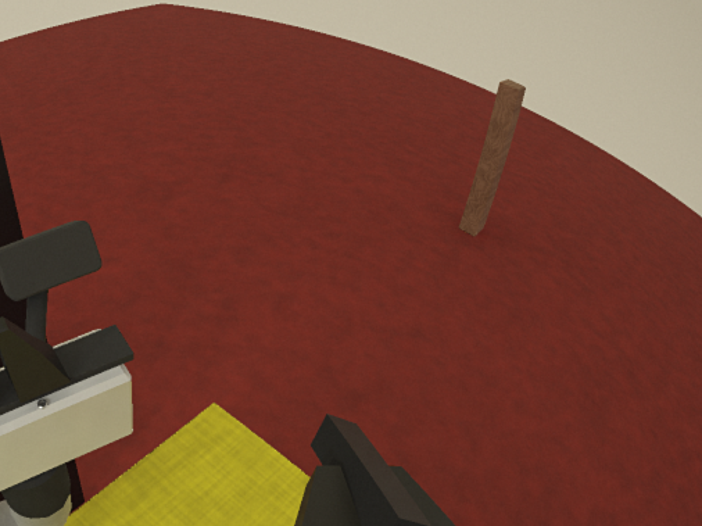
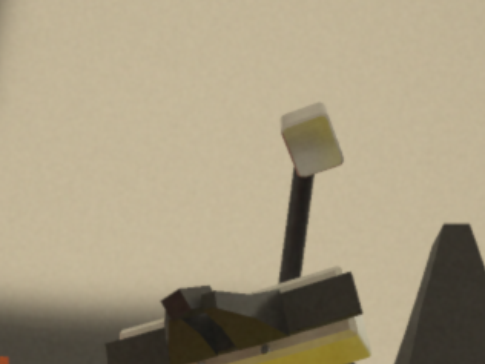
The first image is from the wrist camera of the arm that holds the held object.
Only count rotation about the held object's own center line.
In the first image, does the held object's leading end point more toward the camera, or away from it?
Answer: away
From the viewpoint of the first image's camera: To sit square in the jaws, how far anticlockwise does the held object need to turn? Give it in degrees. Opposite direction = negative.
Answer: 16
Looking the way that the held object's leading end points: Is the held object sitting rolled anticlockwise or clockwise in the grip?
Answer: clockwise
